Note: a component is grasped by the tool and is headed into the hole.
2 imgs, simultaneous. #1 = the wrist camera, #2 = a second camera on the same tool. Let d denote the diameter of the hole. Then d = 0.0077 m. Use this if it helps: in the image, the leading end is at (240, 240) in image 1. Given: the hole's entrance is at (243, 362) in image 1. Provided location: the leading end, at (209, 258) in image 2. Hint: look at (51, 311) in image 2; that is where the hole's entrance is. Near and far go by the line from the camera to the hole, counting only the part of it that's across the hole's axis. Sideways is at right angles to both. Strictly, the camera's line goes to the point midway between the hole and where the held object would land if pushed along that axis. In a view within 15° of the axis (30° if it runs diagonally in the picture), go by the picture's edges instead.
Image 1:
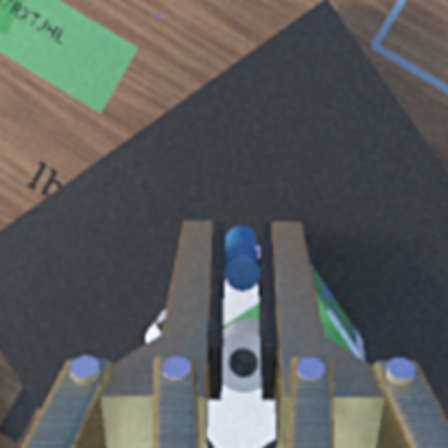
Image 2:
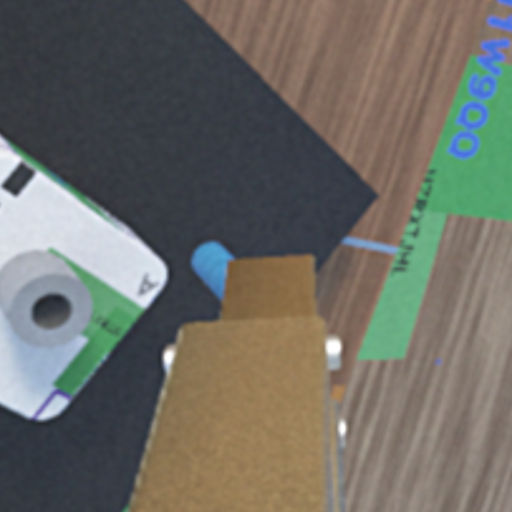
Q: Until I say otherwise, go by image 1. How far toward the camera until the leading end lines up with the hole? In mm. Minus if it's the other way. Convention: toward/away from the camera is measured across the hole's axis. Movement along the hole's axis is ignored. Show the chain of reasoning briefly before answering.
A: Image 1: leading end at (240, 240), hole at (243, 362)
Image 2: leading end at (209, 258), hole at (51, 311)
Let g be the gap along the axis, d the offset away from image 1's camera, and s the offset to the right in image 1
s ≈ -12.8 mm
In image 1 it looks -27.3 mm out along the axis: 0.34 g + 0.94 d + 0.09 s = -27.3
In image 2 it looks 7.5 mm out along the axis: 0.48 g - 0.53 d + 0.7 s = 7.5
Solving: g = 2.6 mm, d = -28.7 mm
Final answer: -28.7
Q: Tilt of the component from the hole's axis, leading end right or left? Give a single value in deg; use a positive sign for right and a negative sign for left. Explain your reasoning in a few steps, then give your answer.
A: Leading end at (240, 240)
30 mm back along its center line: (242, 267)
If it were straight, that would be at (224, 266)
The difference has a component of 16.4 px right
At about 4.77 px/mm, that's 16.4 / 4.77 = 3.4 mm
Its rear end leans asin(3.4 / 30) = 7° that way, so its leading end points left
Final answer: -7
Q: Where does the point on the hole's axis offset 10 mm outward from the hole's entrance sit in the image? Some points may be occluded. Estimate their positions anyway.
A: (238, 376)
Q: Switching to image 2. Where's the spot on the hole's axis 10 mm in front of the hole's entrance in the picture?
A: (67, 333)
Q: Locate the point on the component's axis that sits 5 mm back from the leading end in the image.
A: (219, 270)
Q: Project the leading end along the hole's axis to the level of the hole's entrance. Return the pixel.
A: (203, 254)
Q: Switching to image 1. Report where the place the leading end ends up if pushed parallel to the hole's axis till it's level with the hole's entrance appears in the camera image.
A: (242, 238)
